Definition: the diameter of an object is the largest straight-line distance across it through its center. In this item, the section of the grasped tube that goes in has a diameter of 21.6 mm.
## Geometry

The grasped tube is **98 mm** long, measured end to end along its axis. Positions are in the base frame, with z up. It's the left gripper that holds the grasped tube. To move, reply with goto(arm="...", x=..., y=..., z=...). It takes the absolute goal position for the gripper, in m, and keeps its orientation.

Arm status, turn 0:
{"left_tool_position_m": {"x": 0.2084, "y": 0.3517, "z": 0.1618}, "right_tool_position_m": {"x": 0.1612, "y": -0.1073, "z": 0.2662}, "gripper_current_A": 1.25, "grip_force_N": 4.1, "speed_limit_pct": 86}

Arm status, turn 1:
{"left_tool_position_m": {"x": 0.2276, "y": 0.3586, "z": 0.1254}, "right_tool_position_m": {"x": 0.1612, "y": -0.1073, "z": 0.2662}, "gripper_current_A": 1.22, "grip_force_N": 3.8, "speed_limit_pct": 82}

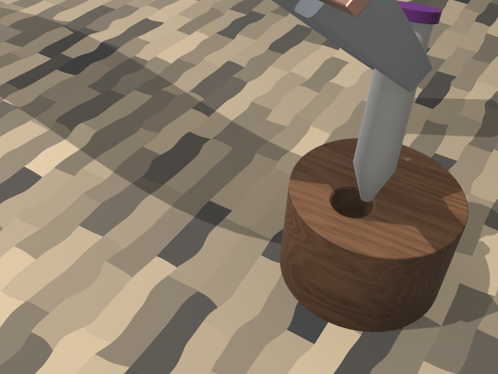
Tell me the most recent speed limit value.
82%

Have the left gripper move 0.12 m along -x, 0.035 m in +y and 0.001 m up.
goto(arm="left", x=0.1076, y=0.3936, z=0.1264)
